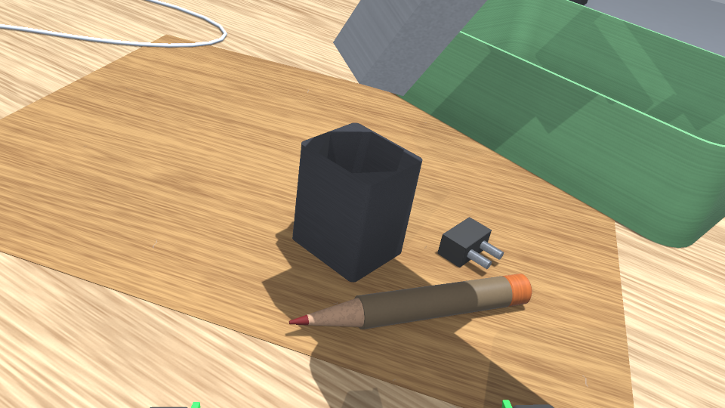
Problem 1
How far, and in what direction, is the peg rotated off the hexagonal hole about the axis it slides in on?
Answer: 5 degrees clockwise
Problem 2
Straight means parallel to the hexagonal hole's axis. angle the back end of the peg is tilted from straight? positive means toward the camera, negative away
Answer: +21°
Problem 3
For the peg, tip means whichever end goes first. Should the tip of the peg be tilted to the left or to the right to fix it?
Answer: The tip should be tilted to the right.
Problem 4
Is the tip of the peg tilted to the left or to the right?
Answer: The tip is tilted to the left.
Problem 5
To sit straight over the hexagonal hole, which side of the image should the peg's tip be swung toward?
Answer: Right
